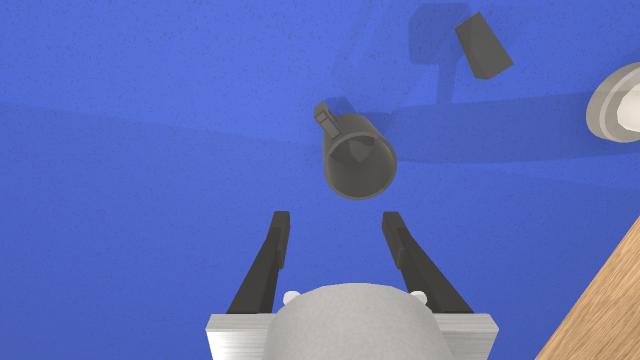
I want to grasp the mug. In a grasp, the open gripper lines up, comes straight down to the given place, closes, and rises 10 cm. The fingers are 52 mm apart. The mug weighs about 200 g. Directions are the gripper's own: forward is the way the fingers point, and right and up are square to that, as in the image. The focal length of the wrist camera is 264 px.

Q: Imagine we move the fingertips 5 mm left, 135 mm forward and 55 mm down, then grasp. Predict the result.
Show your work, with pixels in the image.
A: Open fingertips: (300, 197) and (346, 197)
Their height above the table: 65 mm
Way in: clear.
Between the pads: nothing. They close 9 mm to the side of it.
Answer: The fingers miss it, and close on air.
